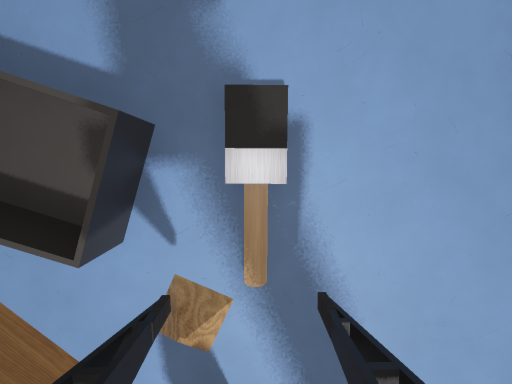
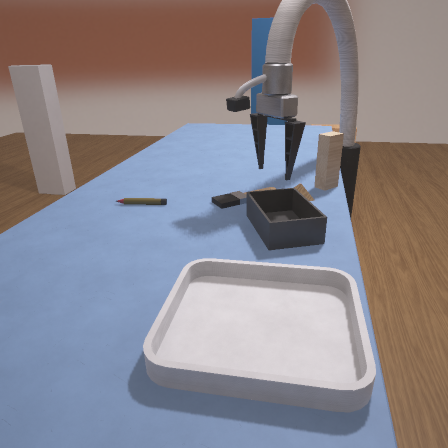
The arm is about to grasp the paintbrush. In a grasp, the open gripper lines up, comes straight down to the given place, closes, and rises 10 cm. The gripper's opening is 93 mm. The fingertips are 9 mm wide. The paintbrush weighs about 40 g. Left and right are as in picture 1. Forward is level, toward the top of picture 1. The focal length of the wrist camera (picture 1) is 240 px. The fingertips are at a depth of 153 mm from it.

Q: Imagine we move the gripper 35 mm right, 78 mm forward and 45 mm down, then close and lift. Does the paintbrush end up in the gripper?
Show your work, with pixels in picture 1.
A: Open fingertips: (232, 176) and (350, 174)
Their height above the table: 3 mm
Way in: a finger hits the paintbrush at (229, 170).
Answer: No

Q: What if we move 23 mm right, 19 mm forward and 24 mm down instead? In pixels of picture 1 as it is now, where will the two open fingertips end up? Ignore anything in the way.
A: (213, 260) and (341, 257)
